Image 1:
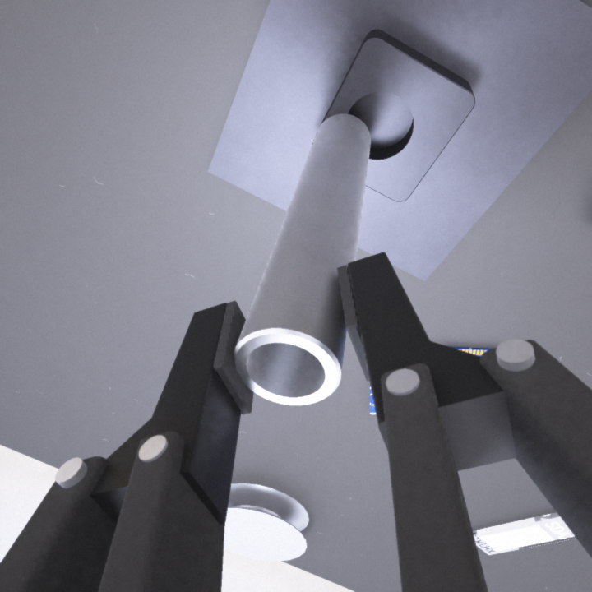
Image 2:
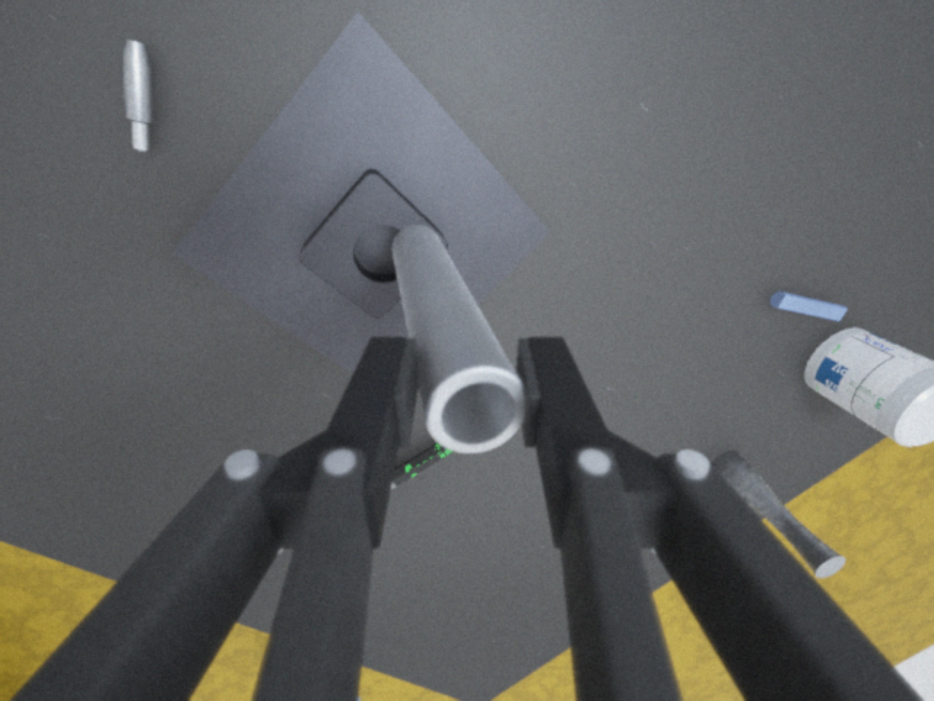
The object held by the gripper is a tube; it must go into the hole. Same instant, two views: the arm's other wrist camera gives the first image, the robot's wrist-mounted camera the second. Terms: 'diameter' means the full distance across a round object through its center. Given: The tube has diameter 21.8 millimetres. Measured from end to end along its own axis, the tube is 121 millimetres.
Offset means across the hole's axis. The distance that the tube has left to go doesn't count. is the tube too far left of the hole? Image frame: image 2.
no
